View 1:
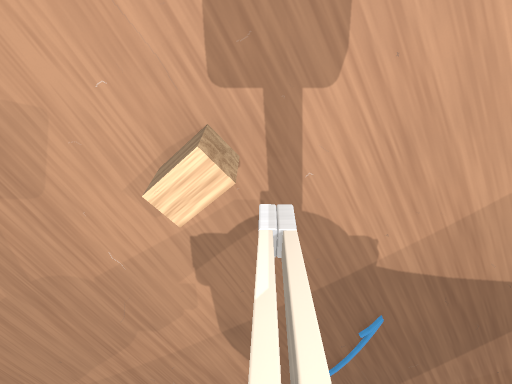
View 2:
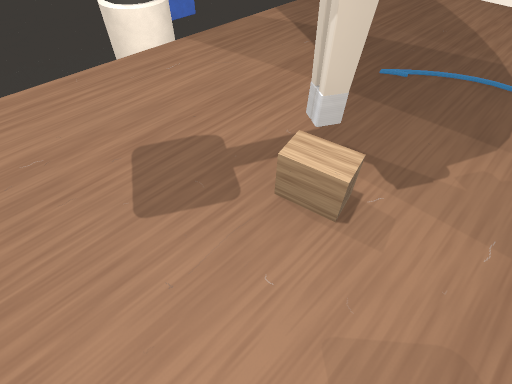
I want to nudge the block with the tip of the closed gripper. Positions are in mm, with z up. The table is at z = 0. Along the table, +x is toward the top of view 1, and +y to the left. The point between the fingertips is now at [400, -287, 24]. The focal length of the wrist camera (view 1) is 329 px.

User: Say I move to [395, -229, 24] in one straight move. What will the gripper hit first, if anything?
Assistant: The block
